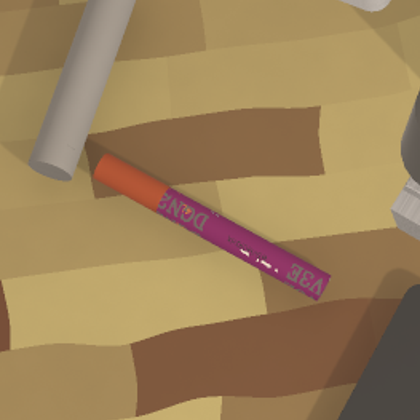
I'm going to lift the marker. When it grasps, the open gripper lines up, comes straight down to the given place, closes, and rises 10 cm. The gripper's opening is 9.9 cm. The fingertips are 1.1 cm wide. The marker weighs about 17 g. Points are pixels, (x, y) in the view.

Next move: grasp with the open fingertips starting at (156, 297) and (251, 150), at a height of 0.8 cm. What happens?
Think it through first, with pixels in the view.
Way in: clear.
The fingers overlap it by 0.8 cm from their tips.
Width at the pads: 1.5 cm
Once gripped, the pads press on it about 5° from head-on.
Weight: about 17 g
Center of mass: (210, 226), 0.4 cm horizontally from the middle of where it's gripped
The pads can hold that.
Answer: It's held firmly, and lifts cleanly.
